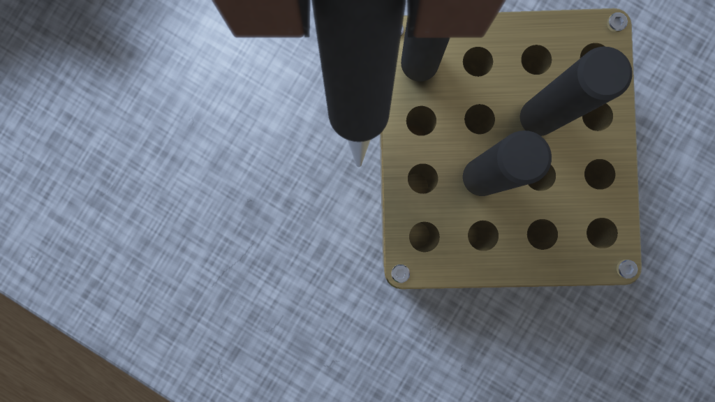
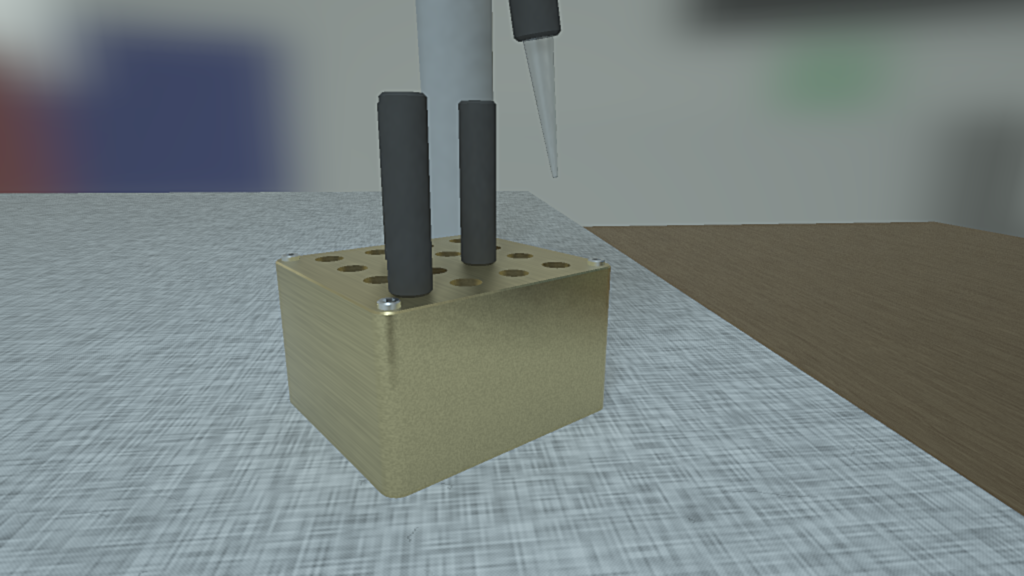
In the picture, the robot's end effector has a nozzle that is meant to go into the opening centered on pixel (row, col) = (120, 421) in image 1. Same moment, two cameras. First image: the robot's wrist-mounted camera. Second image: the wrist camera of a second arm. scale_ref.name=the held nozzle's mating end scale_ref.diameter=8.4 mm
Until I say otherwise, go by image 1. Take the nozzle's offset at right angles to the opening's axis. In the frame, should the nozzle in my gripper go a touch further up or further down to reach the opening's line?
up
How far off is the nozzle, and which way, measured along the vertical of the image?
18.7 mm toward the bottom
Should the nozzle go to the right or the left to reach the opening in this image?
The right
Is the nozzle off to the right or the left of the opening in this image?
The left
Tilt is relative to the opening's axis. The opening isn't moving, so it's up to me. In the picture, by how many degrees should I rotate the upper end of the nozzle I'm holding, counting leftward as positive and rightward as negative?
2°
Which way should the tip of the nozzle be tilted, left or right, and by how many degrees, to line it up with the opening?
Right, 2 degrees
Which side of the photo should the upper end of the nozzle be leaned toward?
The left.
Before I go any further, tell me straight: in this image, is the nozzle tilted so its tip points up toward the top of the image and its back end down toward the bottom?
No
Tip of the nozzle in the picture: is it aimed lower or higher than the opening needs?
lower
